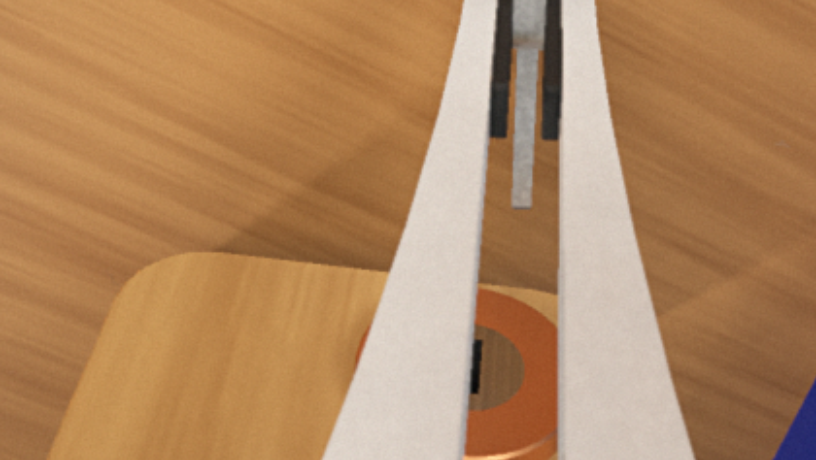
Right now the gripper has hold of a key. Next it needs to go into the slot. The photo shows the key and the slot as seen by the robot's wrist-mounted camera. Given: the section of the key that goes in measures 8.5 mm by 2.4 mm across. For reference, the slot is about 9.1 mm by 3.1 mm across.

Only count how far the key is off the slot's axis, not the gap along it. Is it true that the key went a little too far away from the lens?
Yes
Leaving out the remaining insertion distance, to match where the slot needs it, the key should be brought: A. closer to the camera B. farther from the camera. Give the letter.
A
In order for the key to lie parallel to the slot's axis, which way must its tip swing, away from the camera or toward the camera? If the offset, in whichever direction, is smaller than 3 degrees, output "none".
none
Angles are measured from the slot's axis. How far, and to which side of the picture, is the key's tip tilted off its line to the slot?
6° to the right
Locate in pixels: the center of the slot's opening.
(469, 365)
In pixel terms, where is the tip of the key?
(521, 202)
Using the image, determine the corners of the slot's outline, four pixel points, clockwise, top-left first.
(459, 337), (482, 340), (478, 394), (454, 392)
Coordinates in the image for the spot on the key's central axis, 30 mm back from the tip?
(529, 4)
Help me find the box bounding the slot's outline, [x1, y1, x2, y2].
[454, 337, 482, 394]
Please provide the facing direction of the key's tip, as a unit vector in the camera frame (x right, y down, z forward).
[-0.04, 0.85, 0.53]
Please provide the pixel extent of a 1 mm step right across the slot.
7.8
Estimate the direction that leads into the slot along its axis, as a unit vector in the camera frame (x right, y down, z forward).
[-0.15, 0.84, 0.52]
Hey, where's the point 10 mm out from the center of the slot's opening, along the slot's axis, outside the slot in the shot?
(478, 309)
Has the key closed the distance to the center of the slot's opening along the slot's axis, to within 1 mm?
No
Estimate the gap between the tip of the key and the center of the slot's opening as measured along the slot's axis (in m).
0.0185 m
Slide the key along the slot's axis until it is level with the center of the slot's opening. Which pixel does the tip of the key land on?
(502, 306)
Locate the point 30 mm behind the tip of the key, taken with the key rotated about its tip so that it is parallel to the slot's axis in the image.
(557, 5)
